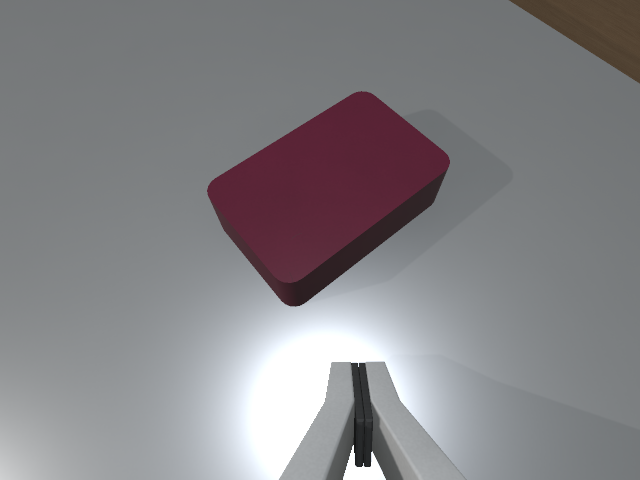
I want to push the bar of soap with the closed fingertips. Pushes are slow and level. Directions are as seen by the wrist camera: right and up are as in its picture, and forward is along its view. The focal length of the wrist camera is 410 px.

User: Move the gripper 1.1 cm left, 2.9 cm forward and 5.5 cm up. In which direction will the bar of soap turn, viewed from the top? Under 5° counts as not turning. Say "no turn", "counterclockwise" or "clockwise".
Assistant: clockwise

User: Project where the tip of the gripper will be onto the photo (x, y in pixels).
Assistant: (322, 216)

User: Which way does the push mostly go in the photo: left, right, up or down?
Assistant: up

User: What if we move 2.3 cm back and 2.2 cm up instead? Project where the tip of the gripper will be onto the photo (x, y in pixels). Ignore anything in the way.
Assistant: (365, 331)

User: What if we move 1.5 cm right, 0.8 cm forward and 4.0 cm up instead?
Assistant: (397, 257)
